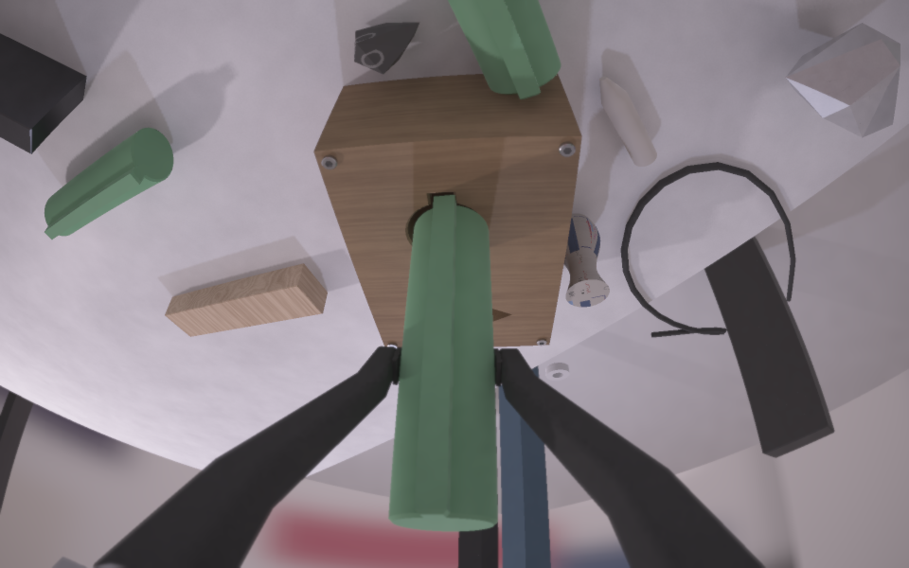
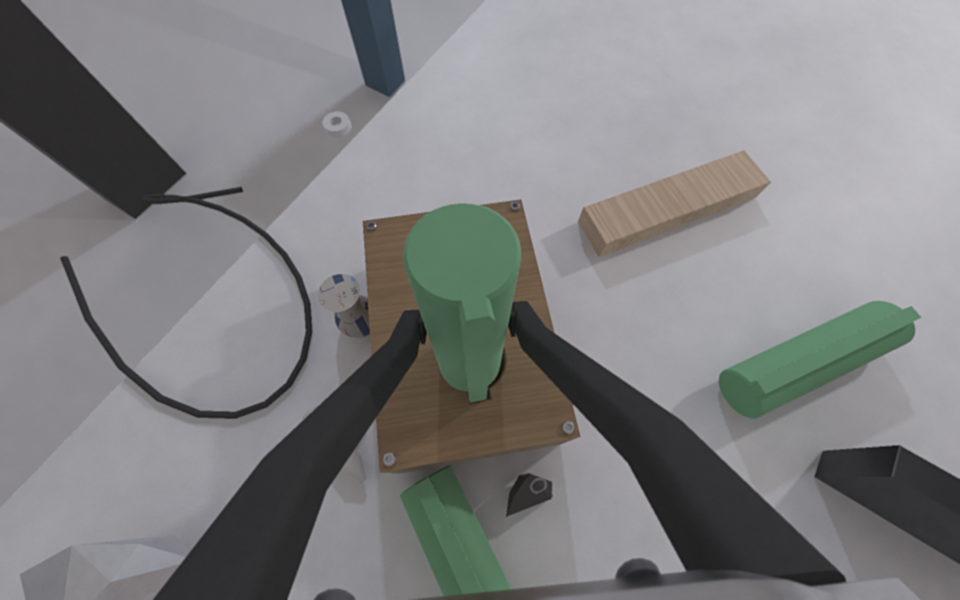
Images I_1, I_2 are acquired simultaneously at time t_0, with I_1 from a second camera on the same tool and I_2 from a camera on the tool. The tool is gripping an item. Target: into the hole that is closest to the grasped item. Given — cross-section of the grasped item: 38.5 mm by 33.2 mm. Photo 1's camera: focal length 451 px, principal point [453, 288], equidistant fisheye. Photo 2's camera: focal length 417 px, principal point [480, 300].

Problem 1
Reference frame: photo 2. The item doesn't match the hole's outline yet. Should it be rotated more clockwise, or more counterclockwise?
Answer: It should be rotated more clockwise.

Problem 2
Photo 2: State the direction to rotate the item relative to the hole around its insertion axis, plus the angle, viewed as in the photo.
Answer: clockwise, 3°

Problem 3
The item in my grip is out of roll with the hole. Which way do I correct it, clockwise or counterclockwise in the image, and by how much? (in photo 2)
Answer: Clockwise, by 3°.

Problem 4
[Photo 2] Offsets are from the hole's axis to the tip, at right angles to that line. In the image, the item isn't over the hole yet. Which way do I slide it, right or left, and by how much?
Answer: Right, 2.2 mm

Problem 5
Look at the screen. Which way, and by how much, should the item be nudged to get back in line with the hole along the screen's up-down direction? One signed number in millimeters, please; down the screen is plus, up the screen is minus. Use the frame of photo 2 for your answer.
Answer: -1.3 mm

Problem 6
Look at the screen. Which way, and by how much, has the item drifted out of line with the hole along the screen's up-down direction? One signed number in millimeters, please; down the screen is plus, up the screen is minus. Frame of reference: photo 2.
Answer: +1.3 mm

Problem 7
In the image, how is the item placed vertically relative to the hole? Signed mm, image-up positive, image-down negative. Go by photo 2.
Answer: -1.3 mm
